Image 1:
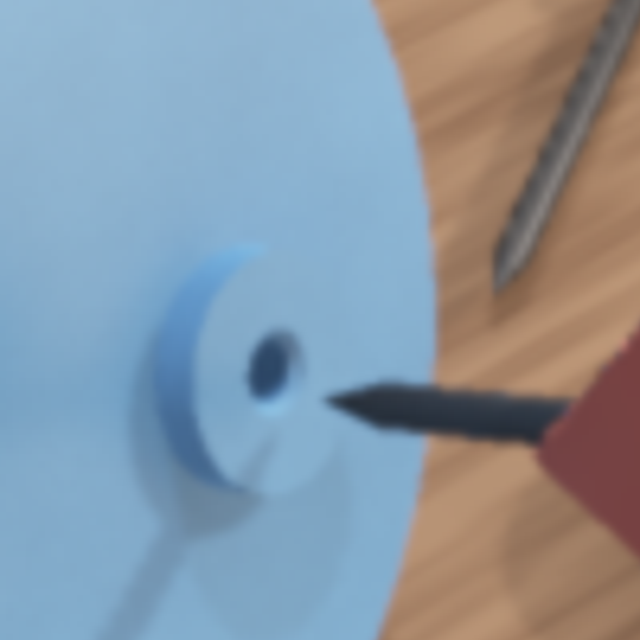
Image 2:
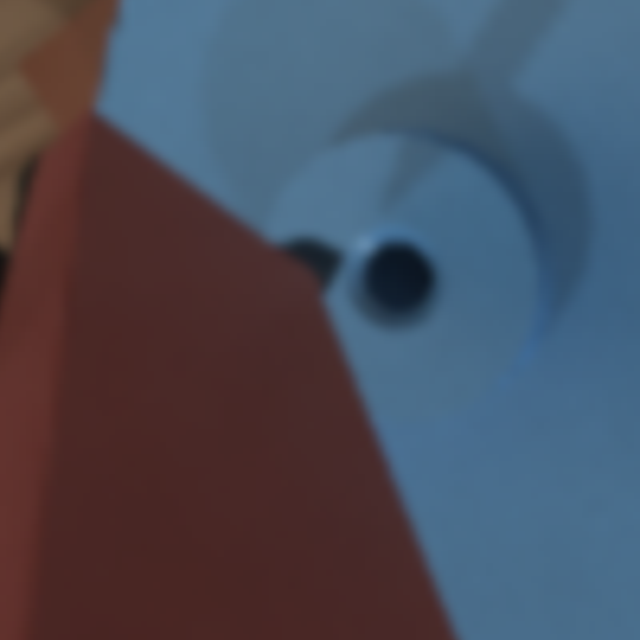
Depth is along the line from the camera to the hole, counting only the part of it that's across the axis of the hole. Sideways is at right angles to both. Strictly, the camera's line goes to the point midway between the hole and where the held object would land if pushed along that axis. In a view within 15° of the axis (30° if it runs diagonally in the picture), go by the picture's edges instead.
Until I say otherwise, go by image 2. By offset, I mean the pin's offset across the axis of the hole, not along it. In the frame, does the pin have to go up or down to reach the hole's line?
It has to go down in the frame.
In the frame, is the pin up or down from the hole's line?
It's up from the line in the frame.
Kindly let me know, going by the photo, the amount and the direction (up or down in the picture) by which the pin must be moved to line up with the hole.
Down, 2.8 mm
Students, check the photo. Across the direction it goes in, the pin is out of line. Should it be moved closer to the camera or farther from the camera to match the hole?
Closer
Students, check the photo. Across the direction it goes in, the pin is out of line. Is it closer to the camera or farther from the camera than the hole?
Farther
